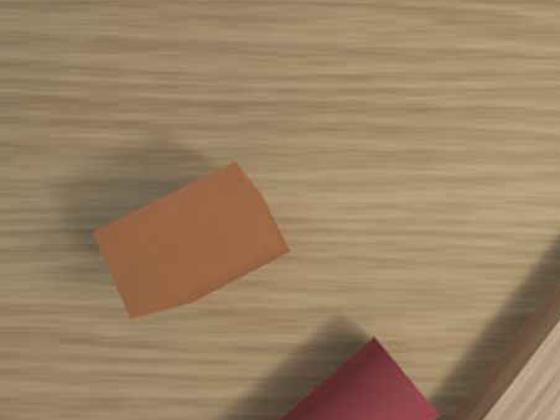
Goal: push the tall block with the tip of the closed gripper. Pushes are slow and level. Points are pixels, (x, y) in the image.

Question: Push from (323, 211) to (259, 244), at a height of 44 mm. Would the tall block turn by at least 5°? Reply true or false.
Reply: true
